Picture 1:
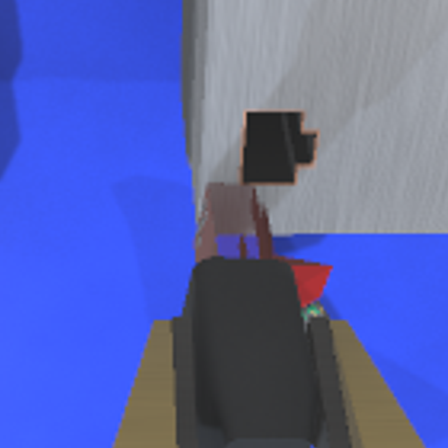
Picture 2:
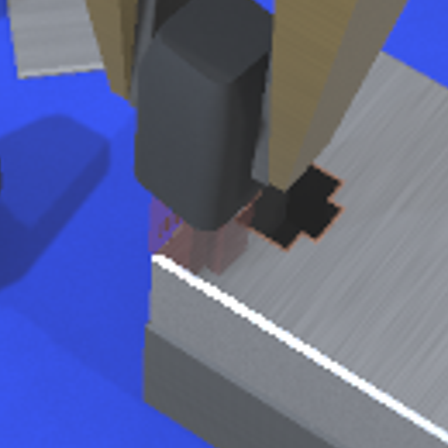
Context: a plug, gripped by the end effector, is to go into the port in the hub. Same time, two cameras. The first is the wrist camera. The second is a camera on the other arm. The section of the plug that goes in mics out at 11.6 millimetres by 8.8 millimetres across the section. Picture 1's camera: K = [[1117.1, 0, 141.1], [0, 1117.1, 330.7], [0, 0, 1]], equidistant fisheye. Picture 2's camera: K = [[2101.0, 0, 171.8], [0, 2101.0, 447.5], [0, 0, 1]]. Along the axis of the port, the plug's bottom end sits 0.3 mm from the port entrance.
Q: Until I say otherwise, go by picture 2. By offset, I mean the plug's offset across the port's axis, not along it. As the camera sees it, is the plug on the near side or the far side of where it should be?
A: the near side
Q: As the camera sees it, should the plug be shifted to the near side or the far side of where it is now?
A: the far side
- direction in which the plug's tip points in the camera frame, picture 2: [-0.04, 0.43, 0.90]
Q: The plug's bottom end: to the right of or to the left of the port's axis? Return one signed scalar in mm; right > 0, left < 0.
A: -10.7
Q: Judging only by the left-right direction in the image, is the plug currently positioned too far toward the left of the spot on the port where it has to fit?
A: Yes
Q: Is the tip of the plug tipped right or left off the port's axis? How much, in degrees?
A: left, 1.3 degrees
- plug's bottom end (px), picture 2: (199, 238)
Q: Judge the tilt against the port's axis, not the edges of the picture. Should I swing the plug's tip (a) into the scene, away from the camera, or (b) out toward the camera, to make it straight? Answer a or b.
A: b
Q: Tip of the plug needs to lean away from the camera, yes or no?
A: No
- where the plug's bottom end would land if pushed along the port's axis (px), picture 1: (223, 211)
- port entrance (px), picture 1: (271, 148)
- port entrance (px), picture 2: (289, 201)
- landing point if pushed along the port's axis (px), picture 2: (199, 239)
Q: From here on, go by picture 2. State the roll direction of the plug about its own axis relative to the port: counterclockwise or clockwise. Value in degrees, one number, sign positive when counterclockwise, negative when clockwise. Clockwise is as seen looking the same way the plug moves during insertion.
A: -7.4
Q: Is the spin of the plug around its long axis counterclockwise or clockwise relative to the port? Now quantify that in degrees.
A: clockwise, 7.4 degrees
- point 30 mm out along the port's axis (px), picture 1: (299, 318)
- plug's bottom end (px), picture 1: (223, 213)
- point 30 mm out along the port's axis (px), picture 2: (309, 51)
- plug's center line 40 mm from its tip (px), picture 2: (220, 41)
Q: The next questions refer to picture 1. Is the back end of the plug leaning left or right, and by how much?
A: Right, 1.8°
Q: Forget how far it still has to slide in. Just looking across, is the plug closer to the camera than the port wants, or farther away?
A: farther away
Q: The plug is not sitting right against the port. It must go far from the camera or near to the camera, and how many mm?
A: Near to the camera, by 10.1 mm.
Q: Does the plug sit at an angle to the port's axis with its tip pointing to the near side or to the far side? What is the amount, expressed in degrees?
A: near side, 1.0 degrees
